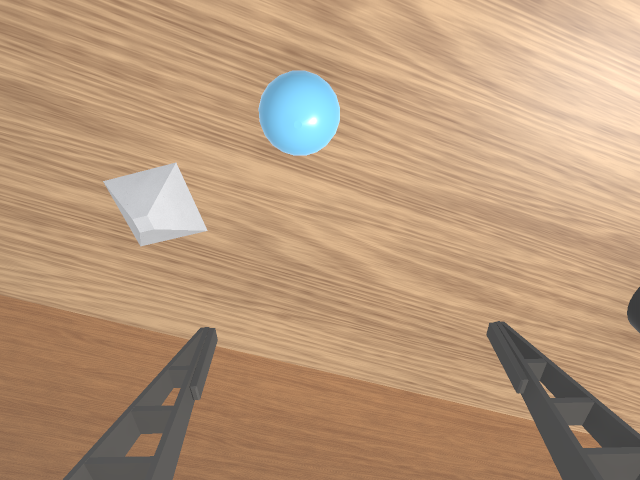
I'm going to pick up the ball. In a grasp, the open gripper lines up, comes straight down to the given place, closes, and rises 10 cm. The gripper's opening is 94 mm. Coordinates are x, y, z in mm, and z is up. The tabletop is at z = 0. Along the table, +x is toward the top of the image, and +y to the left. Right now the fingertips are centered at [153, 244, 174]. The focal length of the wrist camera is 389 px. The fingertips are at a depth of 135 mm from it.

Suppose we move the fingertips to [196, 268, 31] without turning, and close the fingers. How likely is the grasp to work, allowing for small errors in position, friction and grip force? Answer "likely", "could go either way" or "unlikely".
likely

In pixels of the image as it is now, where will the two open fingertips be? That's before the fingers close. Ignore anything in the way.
[219, 112] and [373, 108]

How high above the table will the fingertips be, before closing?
31 mm
